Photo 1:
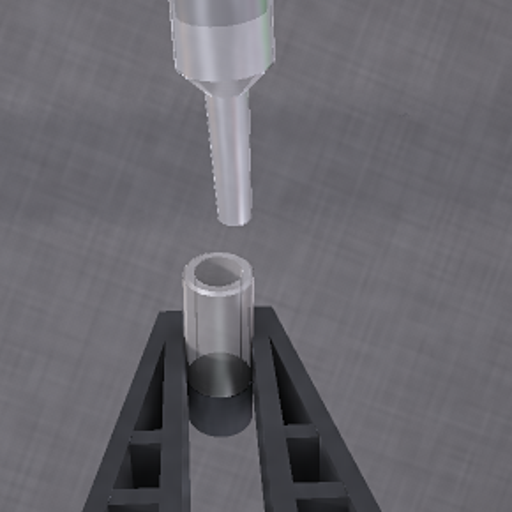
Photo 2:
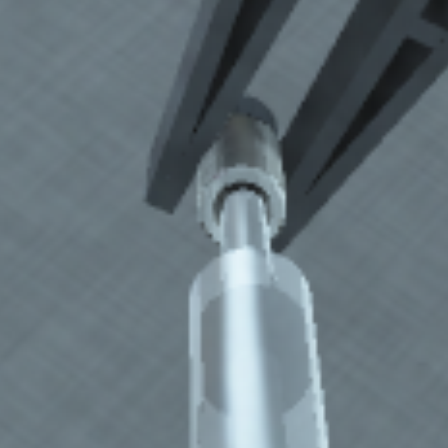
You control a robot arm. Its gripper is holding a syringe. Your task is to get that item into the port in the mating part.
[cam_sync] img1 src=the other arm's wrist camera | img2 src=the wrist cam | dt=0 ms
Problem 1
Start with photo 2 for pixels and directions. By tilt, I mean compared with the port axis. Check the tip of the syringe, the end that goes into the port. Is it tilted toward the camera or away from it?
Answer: Toward the camera
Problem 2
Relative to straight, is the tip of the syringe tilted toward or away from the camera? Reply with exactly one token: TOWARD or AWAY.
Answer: TOWARD
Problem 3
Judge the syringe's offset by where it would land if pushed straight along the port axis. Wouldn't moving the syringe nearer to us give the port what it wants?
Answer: No
